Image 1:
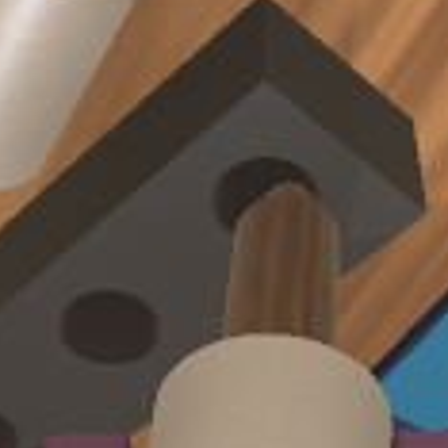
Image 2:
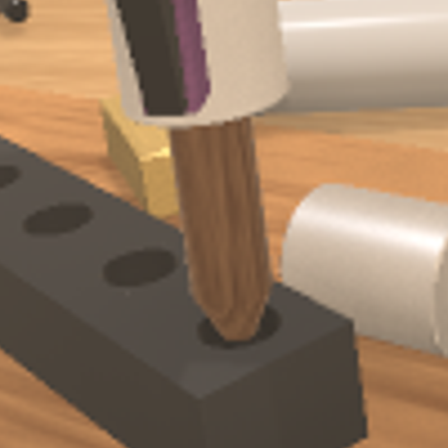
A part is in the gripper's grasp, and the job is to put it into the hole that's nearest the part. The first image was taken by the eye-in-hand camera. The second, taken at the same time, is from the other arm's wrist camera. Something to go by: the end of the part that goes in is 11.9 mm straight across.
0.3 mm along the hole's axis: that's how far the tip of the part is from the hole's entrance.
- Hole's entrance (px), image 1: (266, 200)
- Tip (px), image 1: (290, 198)
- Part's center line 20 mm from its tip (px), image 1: (281, 314)
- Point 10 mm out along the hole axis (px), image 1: (267, 255)
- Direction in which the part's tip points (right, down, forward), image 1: [0.05, -0.64, 0.76]
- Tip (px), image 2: (238, 333)
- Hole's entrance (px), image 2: (239, 325)
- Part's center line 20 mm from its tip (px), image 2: (220, 202)
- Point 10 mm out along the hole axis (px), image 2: (229, 263)
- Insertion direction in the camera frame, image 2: [0.14, 0.96, 0.26]
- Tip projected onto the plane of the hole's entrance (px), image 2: (239, 335)
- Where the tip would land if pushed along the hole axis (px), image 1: (290, 197)
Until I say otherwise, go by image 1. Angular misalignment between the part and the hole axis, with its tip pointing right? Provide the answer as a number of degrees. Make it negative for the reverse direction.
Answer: 4
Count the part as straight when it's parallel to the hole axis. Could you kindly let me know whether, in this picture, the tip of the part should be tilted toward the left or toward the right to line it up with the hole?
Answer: The tip should be tilted toward the left.
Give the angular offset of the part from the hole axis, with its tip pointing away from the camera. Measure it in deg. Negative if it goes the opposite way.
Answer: 0
